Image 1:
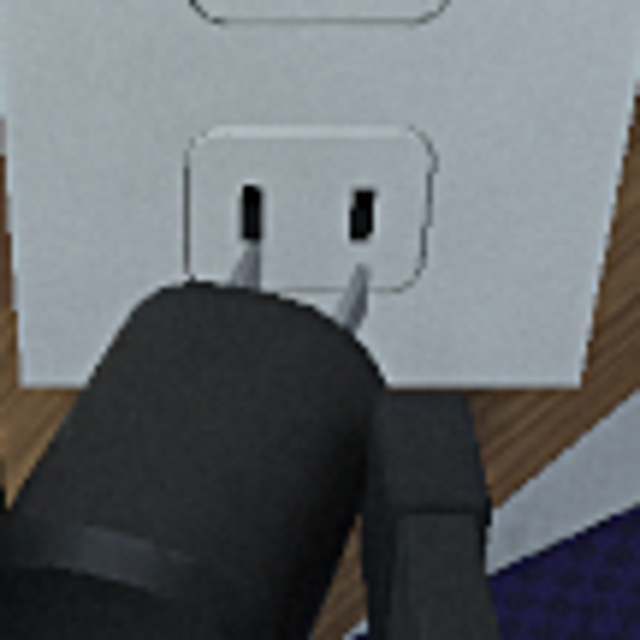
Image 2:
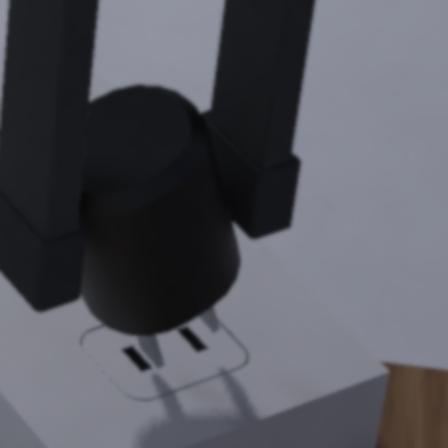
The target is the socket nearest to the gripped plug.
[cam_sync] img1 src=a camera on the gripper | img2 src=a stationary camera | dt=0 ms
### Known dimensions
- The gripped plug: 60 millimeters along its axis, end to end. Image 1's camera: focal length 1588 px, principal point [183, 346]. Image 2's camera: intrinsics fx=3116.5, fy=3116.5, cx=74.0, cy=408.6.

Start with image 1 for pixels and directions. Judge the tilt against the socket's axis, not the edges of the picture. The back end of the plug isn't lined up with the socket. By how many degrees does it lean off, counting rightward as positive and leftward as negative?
-20°

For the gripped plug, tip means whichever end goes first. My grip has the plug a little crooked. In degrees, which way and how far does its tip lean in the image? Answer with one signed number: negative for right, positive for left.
-20°

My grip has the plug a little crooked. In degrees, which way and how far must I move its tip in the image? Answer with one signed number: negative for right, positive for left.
20°

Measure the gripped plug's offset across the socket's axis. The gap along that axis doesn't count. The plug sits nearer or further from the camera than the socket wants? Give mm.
Further, 4.4 mm.

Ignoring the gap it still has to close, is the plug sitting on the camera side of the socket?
No

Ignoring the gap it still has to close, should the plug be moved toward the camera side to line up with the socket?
Yes
